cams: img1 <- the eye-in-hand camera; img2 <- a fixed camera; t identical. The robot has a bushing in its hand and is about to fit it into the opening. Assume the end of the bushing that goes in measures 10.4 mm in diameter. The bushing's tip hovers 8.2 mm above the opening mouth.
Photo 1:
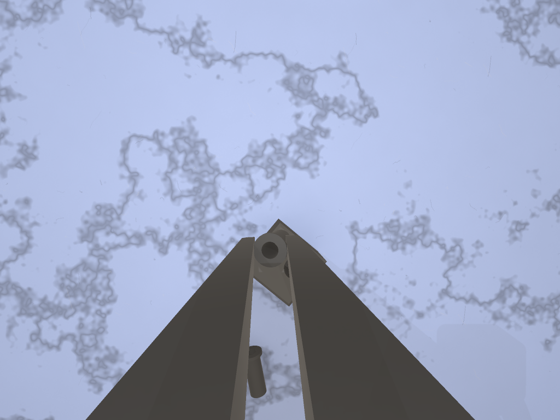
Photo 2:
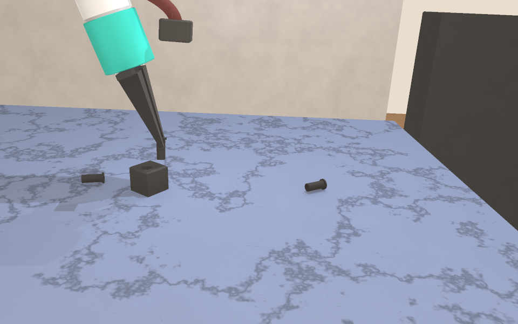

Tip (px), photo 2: [161, 159]
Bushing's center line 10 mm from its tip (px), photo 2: [160, 151]
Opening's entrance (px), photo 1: [295, 268]
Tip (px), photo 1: [280, 240]
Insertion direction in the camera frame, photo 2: [-0.04, 0.93, 0.35]
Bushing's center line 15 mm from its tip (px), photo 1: [275, 245]
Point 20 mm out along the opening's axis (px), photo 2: [145, 152]
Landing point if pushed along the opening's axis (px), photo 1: [280, 237]
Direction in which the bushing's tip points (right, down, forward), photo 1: [0.17, -0.05, 0.98]
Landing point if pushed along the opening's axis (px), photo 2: [161, 165]
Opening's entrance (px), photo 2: [146, 167]
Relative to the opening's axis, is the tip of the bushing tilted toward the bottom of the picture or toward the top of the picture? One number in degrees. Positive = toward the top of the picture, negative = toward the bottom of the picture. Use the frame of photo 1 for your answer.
0
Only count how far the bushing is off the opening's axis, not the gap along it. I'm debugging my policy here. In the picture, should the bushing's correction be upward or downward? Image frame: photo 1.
Downward
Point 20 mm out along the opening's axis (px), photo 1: [299, 279]
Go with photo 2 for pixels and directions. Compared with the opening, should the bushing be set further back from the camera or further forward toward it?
Further forward
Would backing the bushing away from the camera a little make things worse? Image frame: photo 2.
Yes
